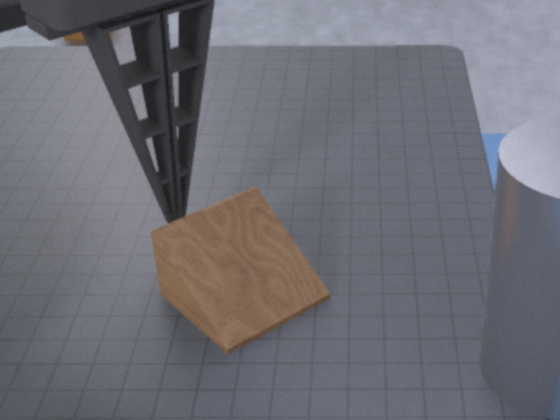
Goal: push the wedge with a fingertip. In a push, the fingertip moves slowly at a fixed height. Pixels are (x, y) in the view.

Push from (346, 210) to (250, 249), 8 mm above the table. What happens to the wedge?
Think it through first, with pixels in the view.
In the view, it goes mostly left.
The center of mass is at (233, 267). Projected to the push's height, it's at (234, 275).
The push's line passes above the center of mass.
Pushing left, above the center of mass, turns it counterclockwise.
Answer: It slides, and turns counterclockwise by about 15° (seen from above).
